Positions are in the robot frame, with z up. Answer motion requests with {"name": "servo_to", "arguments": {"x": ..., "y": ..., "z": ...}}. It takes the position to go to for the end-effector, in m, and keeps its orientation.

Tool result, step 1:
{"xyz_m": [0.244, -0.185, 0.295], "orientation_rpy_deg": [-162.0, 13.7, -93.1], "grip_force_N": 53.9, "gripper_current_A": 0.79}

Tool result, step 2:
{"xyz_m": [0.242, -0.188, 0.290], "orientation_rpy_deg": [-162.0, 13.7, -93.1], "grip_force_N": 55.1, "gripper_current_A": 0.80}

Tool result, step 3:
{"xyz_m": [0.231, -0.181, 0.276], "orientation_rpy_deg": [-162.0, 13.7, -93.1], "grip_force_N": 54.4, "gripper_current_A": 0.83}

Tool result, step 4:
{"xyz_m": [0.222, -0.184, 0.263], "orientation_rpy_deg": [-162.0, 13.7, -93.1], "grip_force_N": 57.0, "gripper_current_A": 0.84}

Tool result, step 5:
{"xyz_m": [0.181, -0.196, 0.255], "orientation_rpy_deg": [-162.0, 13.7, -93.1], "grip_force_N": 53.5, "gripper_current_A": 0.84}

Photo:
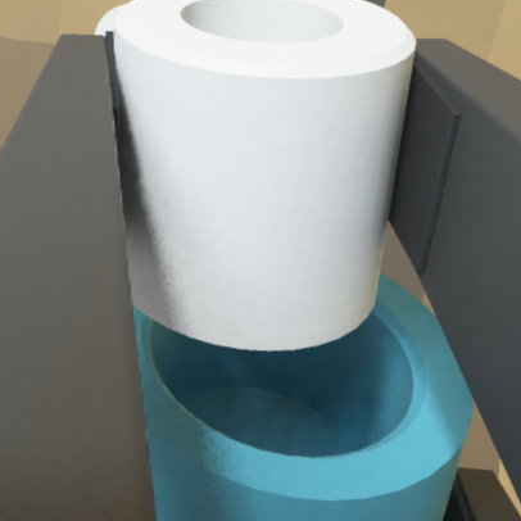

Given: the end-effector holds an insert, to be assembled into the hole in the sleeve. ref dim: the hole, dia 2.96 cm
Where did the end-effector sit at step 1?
[0.244, -0.185, 0.295]

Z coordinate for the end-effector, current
0.255

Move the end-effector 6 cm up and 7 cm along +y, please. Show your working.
Now at [0.181, -0.196, 0.255]
Move by [0.000, 0.070, 0.060]
x: 0.181 + 0.000 = 0.181
y: -0.196 + 0.070 = -0.126
z: 0.255 + 0.060 = 0.315
=> {"name": "servo_to", "arguments": {"x": 0.181, "y": -0.126, "z": 0.315}}
